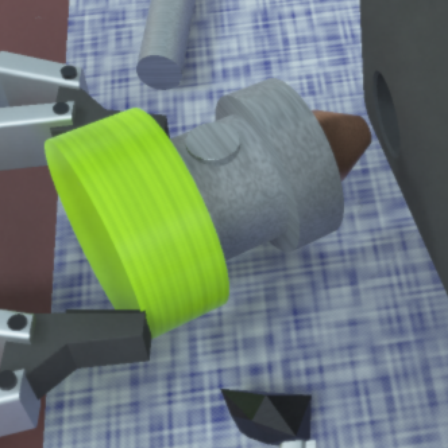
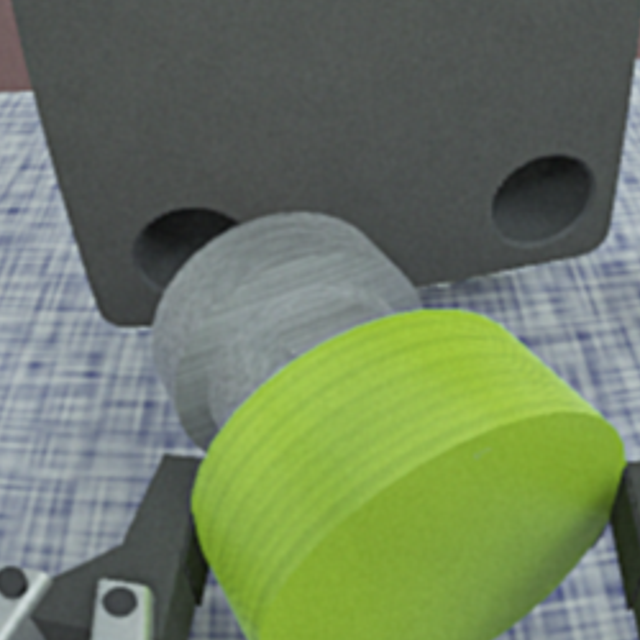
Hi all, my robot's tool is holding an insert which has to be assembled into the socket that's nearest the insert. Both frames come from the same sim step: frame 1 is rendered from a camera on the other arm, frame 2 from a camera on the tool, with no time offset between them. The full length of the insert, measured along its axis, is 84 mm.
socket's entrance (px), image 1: x=386, y=115
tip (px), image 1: x=362, y=130
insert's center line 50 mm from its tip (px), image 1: x=211, y=195
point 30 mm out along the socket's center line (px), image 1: x=291, y=137
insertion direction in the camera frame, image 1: [0.95, -0.26, 0.15]
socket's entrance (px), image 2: x=193, y=256
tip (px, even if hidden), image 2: x=234, y=263
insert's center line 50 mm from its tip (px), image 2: x=343, y=422
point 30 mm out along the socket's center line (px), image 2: x=198, y=357
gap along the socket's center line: 10.2 mm
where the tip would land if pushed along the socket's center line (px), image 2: x=231, y=232
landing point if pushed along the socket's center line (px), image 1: x=395, y=122
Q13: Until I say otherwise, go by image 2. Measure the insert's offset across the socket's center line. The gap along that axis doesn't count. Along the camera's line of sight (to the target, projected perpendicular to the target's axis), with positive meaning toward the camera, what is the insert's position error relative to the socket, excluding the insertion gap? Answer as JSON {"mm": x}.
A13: {"mm": 6.1}
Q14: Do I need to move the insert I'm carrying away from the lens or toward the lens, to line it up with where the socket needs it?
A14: I need to move it away from the lens.
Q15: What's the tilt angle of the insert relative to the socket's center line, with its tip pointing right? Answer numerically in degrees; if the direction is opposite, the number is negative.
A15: -16.1
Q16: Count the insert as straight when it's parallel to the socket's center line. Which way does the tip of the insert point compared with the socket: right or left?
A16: Left
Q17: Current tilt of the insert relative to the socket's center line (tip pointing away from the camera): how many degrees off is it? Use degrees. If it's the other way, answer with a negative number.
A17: 7.2
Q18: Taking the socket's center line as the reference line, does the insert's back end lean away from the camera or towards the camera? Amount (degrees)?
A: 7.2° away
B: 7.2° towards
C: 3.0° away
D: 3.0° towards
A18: B
